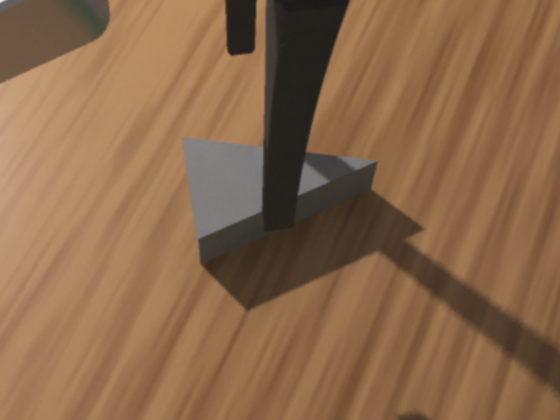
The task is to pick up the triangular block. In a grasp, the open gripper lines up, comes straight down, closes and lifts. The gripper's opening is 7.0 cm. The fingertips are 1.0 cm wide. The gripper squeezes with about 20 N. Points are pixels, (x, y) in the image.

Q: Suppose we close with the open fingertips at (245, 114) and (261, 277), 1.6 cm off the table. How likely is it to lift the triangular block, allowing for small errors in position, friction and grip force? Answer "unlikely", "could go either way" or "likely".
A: could go either way
